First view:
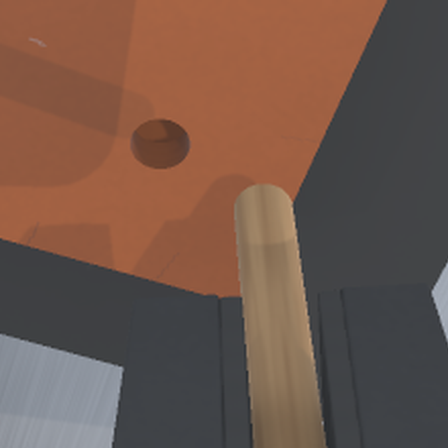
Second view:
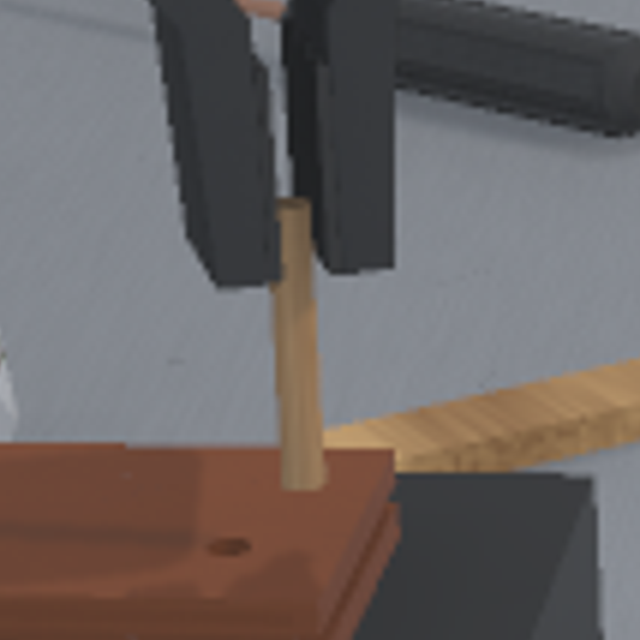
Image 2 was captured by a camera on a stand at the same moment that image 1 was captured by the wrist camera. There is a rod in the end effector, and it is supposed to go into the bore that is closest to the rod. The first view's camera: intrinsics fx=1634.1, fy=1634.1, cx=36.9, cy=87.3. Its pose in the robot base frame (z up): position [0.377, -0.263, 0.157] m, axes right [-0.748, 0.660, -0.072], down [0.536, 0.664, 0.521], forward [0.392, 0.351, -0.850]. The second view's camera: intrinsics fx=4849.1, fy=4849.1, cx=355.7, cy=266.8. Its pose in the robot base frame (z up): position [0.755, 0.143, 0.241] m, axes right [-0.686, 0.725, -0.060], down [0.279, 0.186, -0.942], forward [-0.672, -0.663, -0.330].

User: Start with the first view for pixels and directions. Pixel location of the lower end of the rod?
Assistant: (263, 208)

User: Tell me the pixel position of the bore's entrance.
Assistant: (160, 144)

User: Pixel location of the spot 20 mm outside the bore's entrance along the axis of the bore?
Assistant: (157, 294)

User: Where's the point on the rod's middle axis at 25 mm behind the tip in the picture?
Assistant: (286, 415)

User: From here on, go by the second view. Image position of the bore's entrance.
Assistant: (229, 547)

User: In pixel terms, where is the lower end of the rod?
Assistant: (303, 484)

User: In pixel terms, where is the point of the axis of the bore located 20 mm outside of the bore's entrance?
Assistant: (216, 372)

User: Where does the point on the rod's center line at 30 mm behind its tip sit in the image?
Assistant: (288, 213)

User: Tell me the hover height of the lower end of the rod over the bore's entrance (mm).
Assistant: 7 mm

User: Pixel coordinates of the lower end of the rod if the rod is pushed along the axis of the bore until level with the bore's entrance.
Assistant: (307, 544)

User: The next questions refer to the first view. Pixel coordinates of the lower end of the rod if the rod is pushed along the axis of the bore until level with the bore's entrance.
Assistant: (259, 159)

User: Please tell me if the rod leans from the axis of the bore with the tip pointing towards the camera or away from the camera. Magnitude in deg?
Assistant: away, 2.1°

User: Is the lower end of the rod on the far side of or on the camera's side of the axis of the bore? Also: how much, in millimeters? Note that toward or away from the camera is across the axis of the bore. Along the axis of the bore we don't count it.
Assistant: far side, 2 mm

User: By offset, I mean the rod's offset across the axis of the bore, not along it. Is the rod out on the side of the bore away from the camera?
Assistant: Yes

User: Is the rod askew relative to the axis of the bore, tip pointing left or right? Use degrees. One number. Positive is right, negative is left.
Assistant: -1.0

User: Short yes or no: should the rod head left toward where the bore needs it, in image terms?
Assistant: Yes

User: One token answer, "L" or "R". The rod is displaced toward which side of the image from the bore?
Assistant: R

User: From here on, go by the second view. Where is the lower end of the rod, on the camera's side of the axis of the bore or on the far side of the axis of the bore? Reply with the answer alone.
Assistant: camera's side

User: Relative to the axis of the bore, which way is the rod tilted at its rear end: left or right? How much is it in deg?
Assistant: right, 0.7°
